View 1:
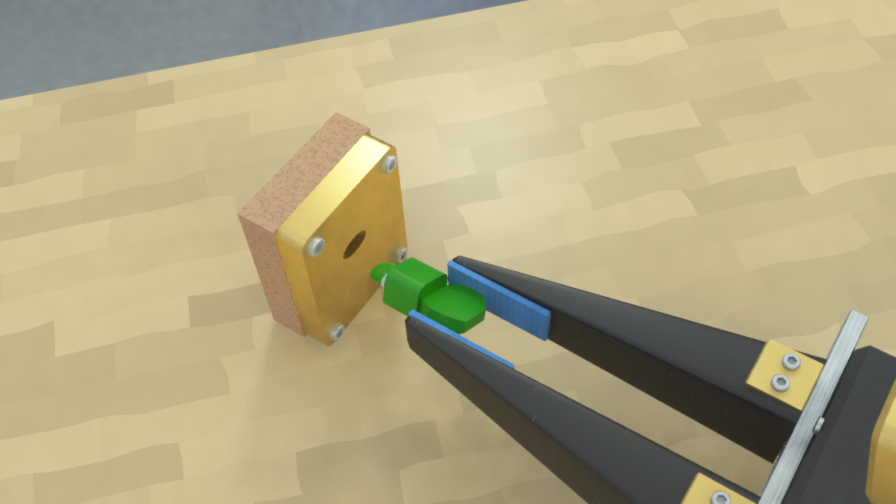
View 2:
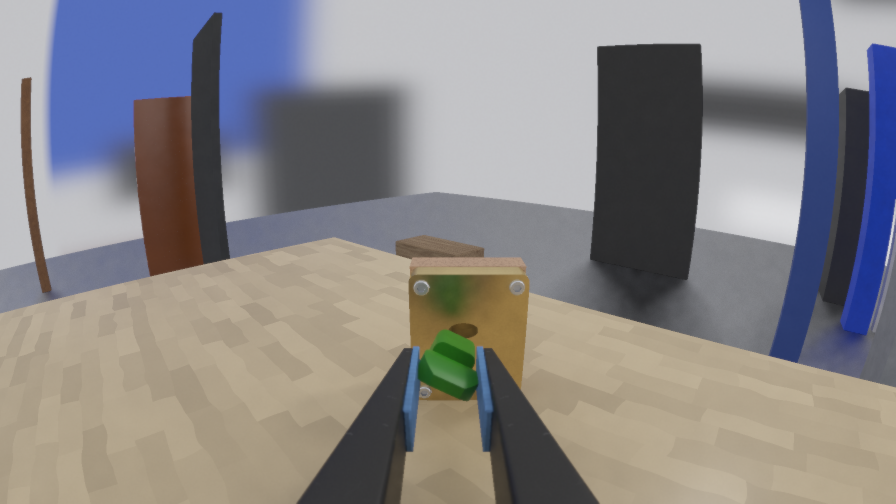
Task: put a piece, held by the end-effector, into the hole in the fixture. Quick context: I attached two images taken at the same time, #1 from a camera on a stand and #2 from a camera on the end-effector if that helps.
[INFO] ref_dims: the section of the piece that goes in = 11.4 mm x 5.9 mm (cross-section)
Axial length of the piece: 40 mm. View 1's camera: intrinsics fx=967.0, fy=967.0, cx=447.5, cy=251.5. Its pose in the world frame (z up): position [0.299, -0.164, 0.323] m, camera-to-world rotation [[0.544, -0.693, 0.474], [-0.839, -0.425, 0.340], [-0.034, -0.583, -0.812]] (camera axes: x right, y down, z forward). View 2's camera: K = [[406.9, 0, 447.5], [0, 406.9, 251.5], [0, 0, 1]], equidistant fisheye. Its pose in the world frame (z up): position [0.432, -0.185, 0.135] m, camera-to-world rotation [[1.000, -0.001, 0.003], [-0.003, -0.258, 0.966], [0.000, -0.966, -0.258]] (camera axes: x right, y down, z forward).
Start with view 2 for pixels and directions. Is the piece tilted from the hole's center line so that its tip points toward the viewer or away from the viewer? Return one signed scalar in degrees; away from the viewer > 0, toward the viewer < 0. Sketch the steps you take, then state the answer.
If it were straight, the piece would be seen about 28° from end-on
It's seen about 21° from end-on
Its back end leans 28 - 21 = 7° toward the viewer, so its tip points away from the viewer
So: 7
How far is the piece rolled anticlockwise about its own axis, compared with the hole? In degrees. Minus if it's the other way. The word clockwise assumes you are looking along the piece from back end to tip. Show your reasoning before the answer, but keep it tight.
Across its tip, its midline runs from (442, 337) to (462, 347)
Matched to the hole, that would run from (441, 342) to (463, 342)
So it's rolled about 26° clockwise
So: -26
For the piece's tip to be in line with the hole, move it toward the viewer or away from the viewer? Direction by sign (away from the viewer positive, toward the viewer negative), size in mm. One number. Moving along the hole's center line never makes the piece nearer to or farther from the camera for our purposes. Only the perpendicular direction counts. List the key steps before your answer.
View 2: tip at (452, 342), hole at (463, 330)
View 1: tip at (378, 269), hole at (354, 244)
Let g be the gap along the axis, d the offset away from view 2's camera, and s the offset to the right in view 2
s ≈ -4.8 mm
In view 2 it looks 4.4 mm out along the axis: 0.44 g + 0.9 d + 0.03 s = 4.4
In view 1 it looks 10.9 mm out along the axis: 0.91 g + 0.39 d + 0.18 s = 10.9
Solving: g = 13.6 mm, d = -1.6 mm
So: 1.6
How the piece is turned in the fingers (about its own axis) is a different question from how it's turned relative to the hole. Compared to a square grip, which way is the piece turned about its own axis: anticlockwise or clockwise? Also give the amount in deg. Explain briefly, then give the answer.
Across its tip, its midline runs from (442, 337) to (462, 347)
Square in the fingers, that would run from (441, 342) to (463, 342)
So it's rolled about 26° clockwise
So: 26° clockwise
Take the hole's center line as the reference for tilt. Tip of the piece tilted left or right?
Right
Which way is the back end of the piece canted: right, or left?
It's canted left.
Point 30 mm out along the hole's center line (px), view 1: (427, 283)
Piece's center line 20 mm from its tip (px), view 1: (425, 294)
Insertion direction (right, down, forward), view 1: [-0.84, -0.43, 0.34]
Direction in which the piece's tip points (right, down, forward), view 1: [-0.79, -0.39, 0.46]
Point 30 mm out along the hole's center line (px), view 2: (466, 366)
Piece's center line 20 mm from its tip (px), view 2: (449, 361)
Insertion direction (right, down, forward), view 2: [0.00, -0.26, 0.97]
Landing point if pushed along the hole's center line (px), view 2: (452, 327)
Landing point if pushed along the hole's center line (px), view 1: (345, 252)
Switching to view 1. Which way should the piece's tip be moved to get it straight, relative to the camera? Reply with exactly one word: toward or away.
toward
